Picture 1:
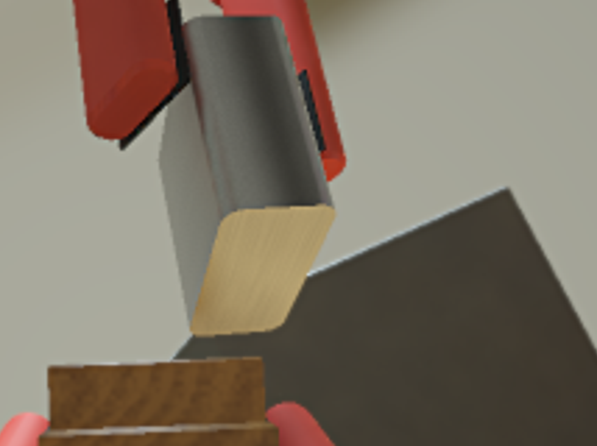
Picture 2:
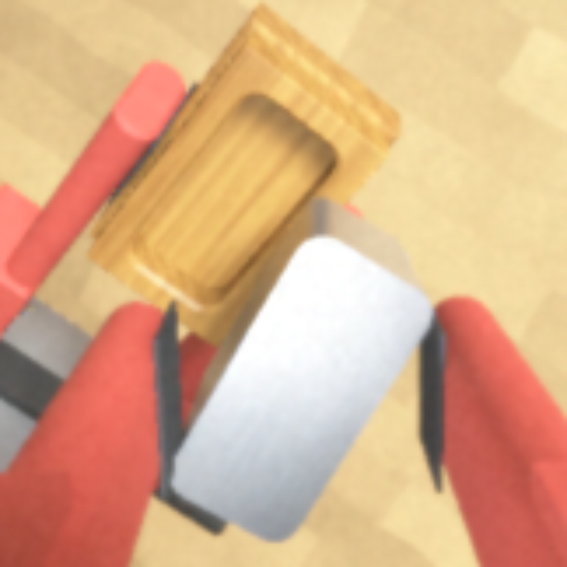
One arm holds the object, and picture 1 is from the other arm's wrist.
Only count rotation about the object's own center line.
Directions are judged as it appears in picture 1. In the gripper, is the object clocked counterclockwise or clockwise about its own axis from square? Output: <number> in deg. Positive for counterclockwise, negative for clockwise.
32
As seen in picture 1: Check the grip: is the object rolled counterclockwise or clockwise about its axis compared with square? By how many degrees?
32° counterclockwise
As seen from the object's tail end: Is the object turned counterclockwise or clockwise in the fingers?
clockwise
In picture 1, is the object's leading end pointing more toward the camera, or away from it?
toward
